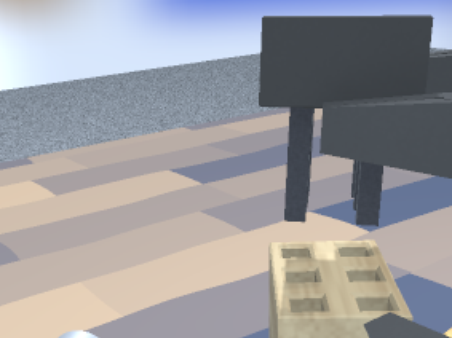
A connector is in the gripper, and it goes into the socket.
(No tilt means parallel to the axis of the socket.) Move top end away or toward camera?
toward

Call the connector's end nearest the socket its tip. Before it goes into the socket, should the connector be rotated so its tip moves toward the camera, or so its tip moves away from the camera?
It should be rotated so its tip moves away from the camera.

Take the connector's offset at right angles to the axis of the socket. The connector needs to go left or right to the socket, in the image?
Right

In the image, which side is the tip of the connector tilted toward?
Left

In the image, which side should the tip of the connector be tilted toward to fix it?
Right
